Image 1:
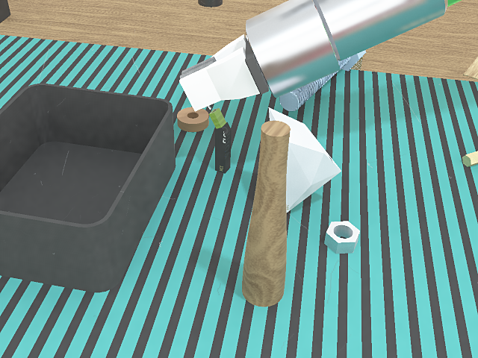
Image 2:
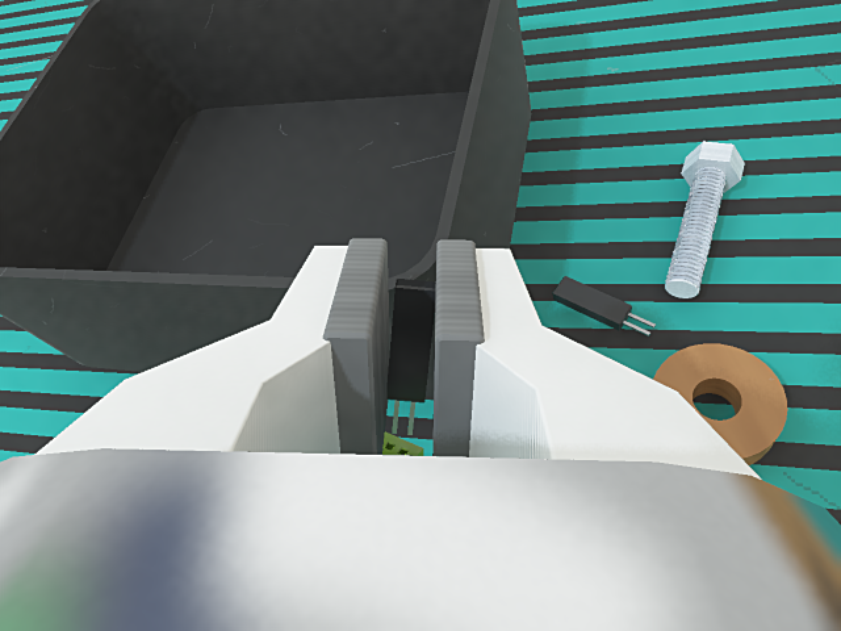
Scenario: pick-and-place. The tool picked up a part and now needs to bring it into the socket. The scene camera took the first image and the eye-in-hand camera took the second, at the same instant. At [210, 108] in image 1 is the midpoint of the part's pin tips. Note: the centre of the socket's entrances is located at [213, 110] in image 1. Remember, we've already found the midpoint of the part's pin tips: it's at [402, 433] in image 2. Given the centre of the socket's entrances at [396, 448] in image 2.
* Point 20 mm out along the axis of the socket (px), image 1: [201, 85]
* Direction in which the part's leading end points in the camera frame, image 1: [0.58, 0.78, 0.25]
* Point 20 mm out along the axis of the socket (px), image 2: [394, 348]
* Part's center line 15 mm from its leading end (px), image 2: [410, 349]
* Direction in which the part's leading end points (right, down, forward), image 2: [-0.09, 0.92, 0.38]
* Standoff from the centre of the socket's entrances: 2.0 mm
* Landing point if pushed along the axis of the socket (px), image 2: [402, 442]
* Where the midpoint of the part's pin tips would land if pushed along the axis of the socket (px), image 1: [212, 111]
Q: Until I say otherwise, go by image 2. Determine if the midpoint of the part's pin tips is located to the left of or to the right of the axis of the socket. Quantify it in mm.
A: 1.0 mm right
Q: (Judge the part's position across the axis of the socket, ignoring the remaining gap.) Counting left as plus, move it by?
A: 1.0 mm
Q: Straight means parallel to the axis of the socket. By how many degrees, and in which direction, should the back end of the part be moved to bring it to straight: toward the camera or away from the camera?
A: 10°, toward the camera
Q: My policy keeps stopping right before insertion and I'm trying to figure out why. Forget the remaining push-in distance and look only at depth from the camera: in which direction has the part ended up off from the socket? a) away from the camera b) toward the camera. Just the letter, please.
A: a
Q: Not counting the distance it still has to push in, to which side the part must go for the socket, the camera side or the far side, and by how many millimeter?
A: To the camera side, 1.5 mm.
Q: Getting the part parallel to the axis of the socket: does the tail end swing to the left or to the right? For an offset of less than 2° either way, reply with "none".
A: Left
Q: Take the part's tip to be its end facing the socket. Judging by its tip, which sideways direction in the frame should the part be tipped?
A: Right
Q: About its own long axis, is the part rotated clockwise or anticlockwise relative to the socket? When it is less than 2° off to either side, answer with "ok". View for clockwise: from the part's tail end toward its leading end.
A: Anticlockwise
